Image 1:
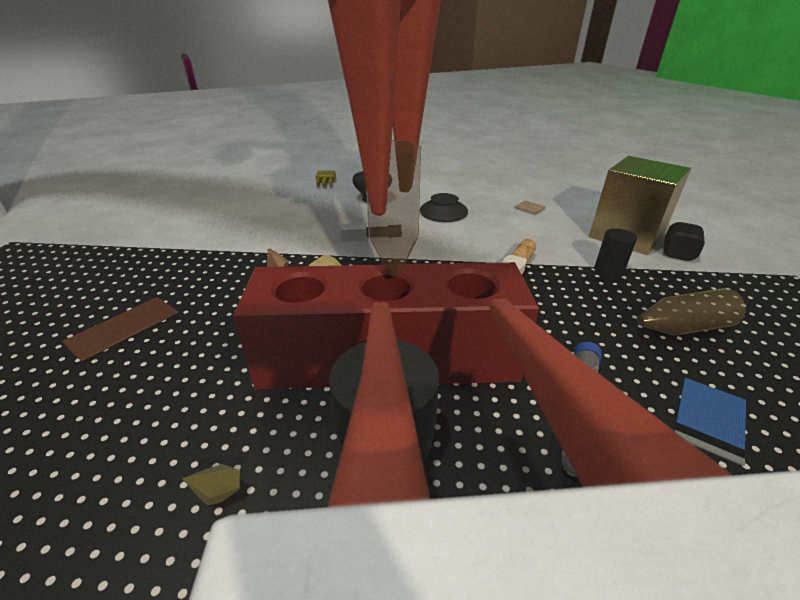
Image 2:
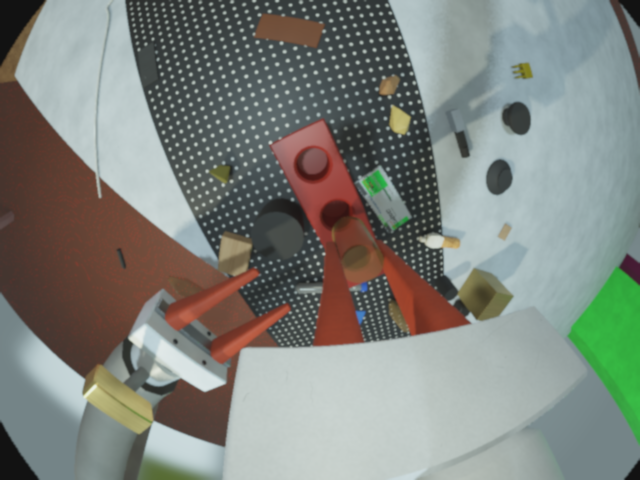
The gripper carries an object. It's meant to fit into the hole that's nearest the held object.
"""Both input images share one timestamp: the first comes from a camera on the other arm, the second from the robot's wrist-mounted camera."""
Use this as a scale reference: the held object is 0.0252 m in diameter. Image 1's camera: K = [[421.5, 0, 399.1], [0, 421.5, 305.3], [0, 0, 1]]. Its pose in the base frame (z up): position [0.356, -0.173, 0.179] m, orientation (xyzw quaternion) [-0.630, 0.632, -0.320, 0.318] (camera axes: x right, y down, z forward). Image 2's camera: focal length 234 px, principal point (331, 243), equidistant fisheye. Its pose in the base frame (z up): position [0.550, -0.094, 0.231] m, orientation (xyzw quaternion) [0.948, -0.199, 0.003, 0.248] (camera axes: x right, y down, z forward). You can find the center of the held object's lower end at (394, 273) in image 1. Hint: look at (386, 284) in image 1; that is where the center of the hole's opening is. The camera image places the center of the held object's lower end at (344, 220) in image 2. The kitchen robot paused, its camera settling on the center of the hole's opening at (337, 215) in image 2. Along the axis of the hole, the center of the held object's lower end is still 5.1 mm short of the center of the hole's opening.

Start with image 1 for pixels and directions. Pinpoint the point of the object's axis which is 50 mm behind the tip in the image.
(393, 181)

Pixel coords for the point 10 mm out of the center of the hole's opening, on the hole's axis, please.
(386, 268)

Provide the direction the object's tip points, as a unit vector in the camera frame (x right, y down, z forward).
[0.00, 0.81, 0.59]

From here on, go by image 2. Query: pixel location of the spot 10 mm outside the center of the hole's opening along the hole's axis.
(339, 220)

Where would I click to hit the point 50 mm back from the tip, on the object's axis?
(357, 251)

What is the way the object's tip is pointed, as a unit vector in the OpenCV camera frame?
[-0.11, -0.46, 0.88]

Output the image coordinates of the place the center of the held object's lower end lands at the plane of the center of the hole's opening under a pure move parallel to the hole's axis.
(343, 218)

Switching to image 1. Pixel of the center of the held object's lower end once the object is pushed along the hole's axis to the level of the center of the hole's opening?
(394, 281)

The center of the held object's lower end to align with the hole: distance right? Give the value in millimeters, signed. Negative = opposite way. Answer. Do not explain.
-4

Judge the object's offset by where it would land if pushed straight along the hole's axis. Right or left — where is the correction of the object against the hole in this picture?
Left

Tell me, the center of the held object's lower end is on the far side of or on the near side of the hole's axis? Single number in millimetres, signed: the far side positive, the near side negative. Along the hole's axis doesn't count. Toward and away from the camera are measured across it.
3

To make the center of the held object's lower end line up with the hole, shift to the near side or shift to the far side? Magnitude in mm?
near side, 3 mm

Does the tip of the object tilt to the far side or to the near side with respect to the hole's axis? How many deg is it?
near side, 1°

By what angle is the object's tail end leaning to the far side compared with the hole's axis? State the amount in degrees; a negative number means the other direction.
1
